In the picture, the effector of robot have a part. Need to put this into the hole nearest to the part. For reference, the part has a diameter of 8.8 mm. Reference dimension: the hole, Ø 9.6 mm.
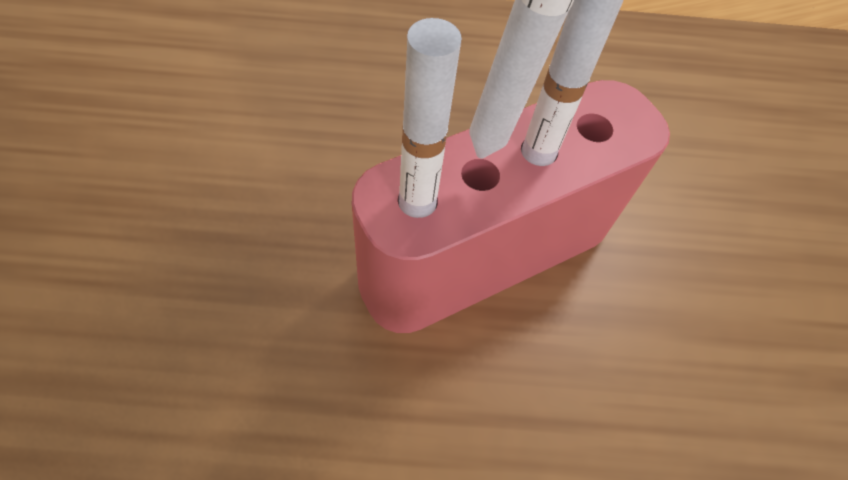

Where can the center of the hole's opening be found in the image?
[480, 174]
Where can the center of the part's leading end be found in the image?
[480, 154]
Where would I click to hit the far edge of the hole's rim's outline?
[484, 159]
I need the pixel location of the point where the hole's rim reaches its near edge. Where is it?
[476, 190]
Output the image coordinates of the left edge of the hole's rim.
[461, 170]
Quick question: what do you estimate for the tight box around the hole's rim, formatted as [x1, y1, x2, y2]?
[461, 158, 500, 190]
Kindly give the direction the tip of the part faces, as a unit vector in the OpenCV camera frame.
[-0.13, 0.45, 0.88]
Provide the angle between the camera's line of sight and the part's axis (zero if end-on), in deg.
37°
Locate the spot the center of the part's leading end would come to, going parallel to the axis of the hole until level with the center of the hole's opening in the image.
[474, 179]
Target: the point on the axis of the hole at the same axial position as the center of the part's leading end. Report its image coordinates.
[487, 149]
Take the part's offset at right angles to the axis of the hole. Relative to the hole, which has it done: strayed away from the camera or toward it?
toward
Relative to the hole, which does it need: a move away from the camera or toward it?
away
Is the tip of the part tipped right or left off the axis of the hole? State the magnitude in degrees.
Left, 5°
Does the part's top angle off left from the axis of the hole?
No
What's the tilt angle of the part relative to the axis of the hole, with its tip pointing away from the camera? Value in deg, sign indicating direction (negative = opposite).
+1
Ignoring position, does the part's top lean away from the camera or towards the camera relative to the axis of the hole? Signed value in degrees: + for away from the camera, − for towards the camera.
-1
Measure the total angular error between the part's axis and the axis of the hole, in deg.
5°
